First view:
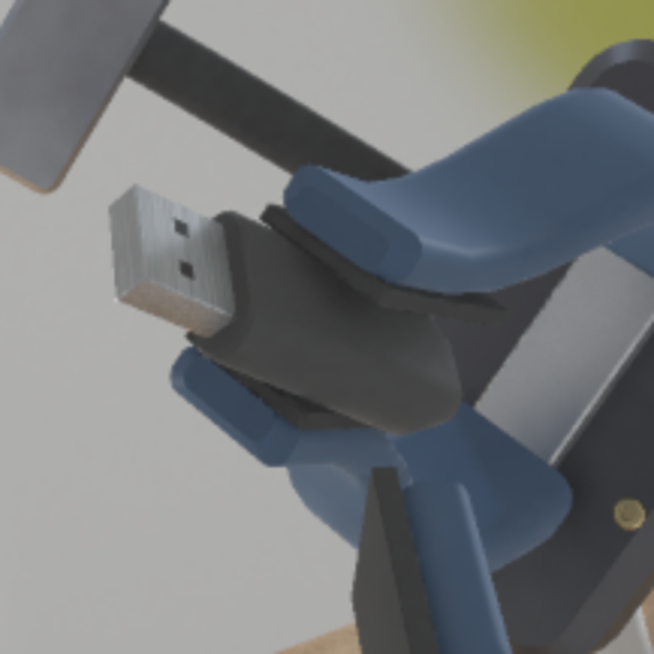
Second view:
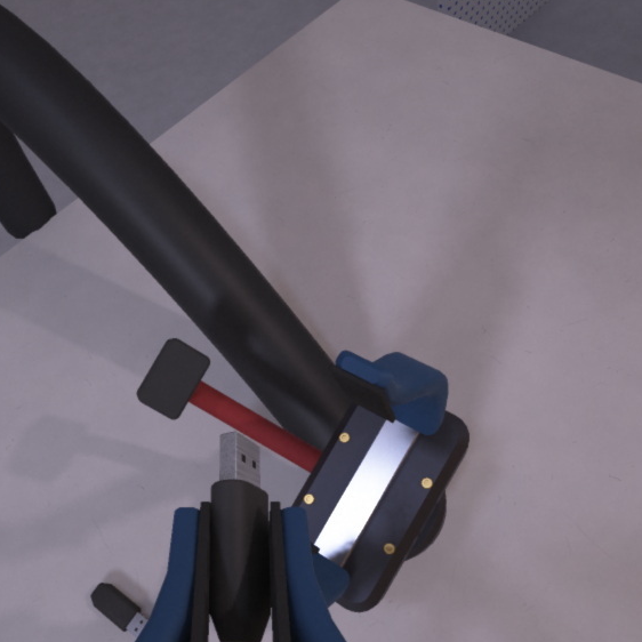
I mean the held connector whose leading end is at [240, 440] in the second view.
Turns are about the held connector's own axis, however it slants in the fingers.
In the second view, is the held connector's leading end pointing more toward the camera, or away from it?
Away
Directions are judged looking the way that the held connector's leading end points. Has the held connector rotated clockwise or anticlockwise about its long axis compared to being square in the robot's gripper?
Anticlockwise
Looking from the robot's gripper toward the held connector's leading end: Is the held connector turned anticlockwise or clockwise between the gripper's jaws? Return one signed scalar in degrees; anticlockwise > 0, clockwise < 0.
29
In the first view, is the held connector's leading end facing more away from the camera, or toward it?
Toward
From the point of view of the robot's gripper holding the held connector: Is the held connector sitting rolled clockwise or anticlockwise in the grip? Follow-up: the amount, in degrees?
29° anticlockwise
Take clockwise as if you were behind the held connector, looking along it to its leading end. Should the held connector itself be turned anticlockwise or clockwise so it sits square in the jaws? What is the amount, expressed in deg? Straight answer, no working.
29° clockwise
